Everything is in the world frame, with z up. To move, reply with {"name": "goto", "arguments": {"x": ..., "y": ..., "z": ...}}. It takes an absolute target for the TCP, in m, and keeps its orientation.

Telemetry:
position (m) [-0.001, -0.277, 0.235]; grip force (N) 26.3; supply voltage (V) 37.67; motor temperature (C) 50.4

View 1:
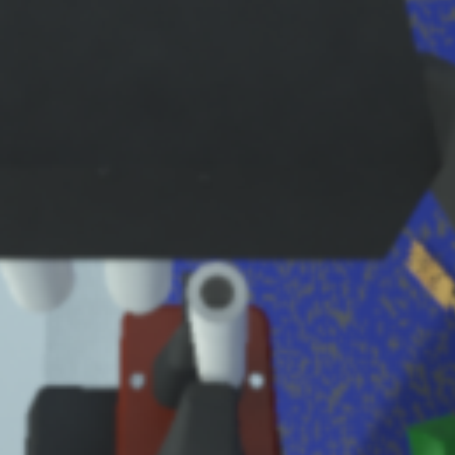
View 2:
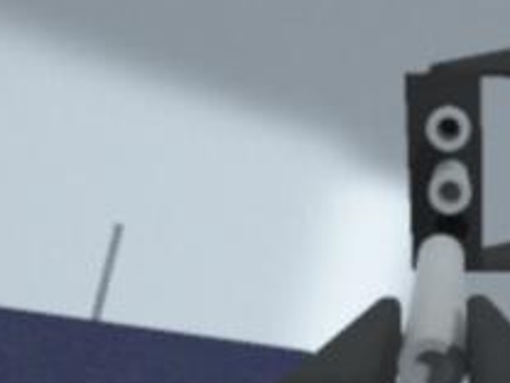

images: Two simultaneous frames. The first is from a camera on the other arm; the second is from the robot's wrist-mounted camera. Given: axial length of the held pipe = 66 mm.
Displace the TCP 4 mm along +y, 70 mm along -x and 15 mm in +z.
{"name": "goto", "arguments": {"x": -0.071, "y": -0.273, "z": 0.250}}
